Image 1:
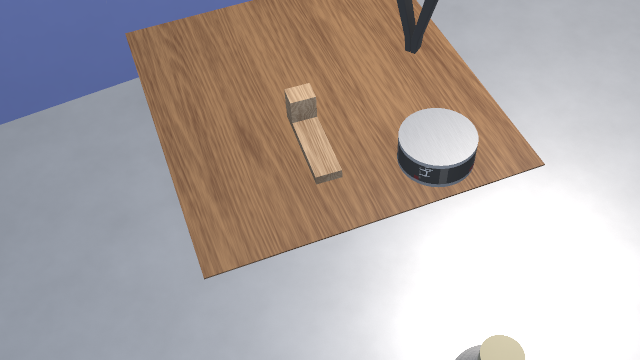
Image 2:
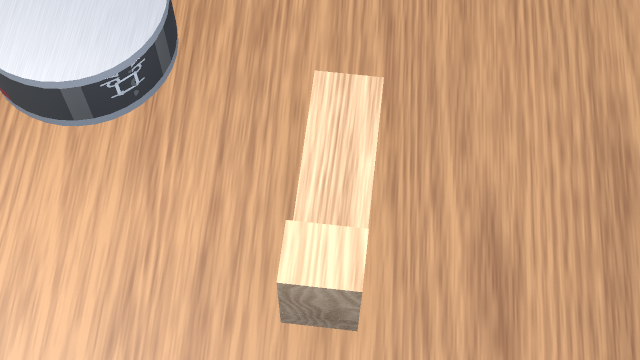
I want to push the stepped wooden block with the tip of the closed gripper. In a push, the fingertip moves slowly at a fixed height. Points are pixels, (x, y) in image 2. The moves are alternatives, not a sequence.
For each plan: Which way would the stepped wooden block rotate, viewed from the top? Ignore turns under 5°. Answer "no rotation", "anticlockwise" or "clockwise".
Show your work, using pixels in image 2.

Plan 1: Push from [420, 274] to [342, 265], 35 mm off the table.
Center of mass: [330, 220]
Looking along the push, its line passes 27 mm left of the center of mass.
Pushing on the left turns it clockwise.
Answer: clockwise

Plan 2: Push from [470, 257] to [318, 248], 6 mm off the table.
Center of mass: [330, 220]
Looking along the push, its line passes 9 mm left of the center of mass.
Pushing on the left turns it clockwise.
Answer: clockwise
